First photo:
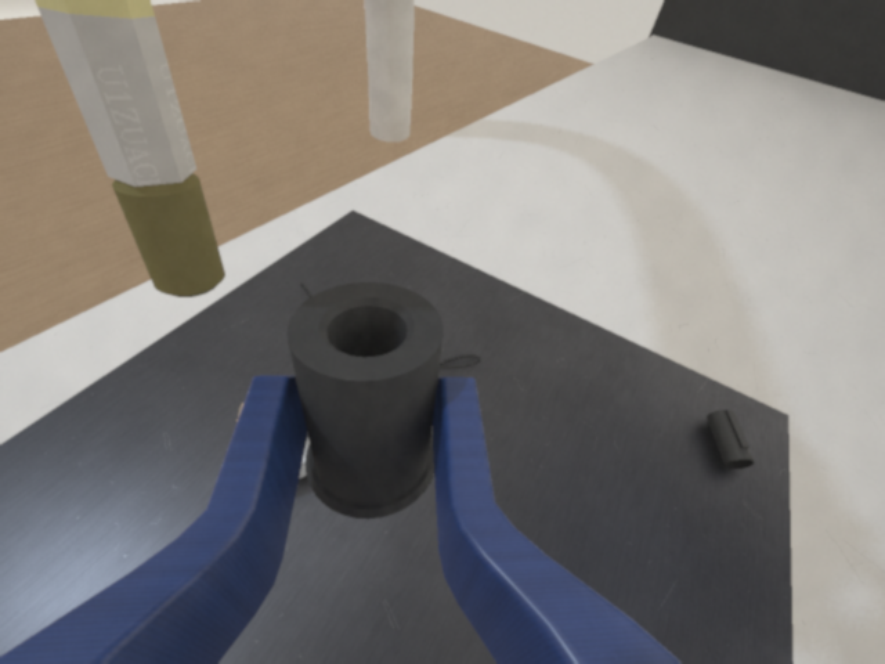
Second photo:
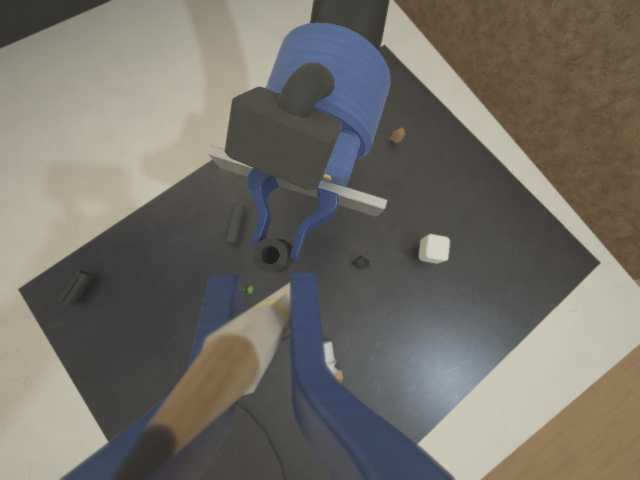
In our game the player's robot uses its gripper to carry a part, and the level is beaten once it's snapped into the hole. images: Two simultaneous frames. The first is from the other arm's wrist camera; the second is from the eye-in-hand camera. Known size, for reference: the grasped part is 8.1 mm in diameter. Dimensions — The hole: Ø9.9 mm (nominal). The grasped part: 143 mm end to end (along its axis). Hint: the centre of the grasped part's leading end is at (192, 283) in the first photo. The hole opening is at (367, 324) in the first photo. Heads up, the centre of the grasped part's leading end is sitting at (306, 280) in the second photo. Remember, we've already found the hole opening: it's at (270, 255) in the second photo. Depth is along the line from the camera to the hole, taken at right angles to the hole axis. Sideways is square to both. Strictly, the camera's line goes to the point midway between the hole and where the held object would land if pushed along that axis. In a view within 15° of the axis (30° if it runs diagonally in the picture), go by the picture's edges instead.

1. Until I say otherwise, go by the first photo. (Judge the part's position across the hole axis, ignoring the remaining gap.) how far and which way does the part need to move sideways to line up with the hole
19.2 mm right
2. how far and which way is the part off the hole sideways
19.2 mm left
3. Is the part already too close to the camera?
No
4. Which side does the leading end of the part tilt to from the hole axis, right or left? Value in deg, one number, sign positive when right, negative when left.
-1
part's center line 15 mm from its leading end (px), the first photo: (152, 165)
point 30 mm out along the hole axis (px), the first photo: (354, 16)
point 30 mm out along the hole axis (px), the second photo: (258, 254)
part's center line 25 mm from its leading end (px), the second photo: (302, 284)
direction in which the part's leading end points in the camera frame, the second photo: [0.02, 0.06, 1.00]
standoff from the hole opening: 0.2 mm
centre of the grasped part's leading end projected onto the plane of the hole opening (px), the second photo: (306, 280)
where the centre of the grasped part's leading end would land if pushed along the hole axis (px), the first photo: (193, 285)
